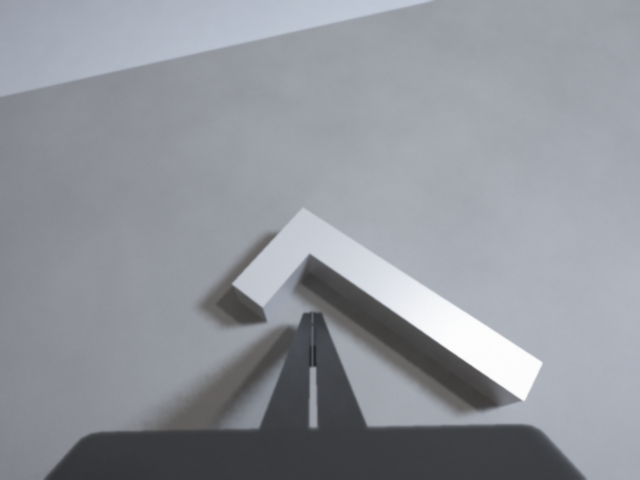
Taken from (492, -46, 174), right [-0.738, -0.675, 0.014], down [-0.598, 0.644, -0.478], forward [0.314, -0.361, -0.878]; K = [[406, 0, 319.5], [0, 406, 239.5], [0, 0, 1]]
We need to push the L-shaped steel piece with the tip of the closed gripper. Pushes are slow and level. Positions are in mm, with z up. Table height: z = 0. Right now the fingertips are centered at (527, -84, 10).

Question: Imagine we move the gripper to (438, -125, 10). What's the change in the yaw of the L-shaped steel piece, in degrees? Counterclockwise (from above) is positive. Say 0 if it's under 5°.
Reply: 7

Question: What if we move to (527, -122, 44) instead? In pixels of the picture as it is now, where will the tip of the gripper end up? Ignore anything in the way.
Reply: (382, 219)
